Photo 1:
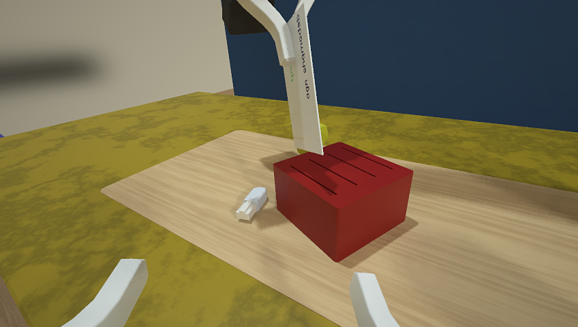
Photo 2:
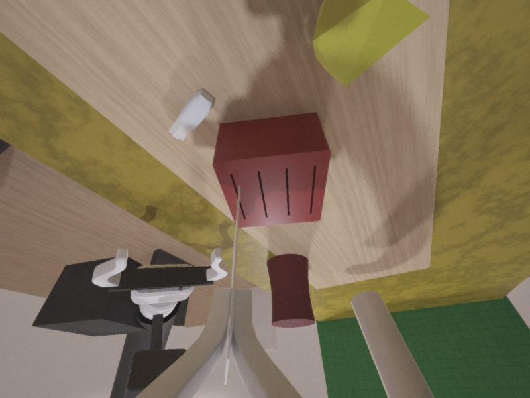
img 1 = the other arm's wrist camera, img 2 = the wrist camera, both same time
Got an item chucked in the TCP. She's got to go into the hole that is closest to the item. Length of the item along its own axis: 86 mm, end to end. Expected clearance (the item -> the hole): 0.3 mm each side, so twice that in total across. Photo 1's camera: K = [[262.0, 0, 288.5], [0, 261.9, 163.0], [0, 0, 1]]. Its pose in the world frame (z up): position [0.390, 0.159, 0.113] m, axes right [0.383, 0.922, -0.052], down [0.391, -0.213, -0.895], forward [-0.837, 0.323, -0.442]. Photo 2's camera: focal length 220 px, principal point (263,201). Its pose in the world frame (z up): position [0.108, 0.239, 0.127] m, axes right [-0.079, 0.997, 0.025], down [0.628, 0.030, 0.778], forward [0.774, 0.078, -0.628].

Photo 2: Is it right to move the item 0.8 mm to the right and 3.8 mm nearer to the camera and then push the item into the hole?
Not yet. That move goes the wrong way. Tilt the item's back end 16° further from the camera, pivoting on its leading end. Twist it 15° anticlockwise, as seen from its back end. Shift the item 0.8 mm to the right and 3.8 mm further from the camera. Then slide it straight in.
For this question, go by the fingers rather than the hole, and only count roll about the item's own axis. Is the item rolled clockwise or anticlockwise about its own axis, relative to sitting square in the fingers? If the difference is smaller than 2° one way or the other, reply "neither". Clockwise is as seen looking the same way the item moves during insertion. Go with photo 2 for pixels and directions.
neither
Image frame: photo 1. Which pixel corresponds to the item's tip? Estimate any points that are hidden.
(307,150)
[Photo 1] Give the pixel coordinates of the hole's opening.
(310,178)
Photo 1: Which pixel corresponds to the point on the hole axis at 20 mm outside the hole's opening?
(310,153)
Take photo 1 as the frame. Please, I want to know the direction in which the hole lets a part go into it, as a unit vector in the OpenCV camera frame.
[0.05, 0.90, 0.44]
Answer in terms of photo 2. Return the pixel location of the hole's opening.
(238,199)
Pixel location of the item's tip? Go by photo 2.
(236,218)
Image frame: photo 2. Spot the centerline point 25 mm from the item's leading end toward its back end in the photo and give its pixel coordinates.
(235,244)
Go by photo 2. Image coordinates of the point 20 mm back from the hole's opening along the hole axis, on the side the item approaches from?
(237,220)
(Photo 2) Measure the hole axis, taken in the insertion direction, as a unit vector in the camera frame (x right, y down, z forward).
[-0.03, -0.78, 0.63]
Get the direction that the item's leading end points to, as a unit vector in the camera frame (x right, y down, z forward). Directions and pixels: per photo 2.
[-0.06, -0.58, 0.82]
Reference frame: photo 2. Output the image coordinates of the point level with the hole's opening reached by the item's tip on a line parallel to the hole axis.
(238,196)
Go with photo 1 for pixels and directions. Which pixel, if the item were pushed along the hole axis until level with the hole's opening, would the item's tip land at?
(307,176)
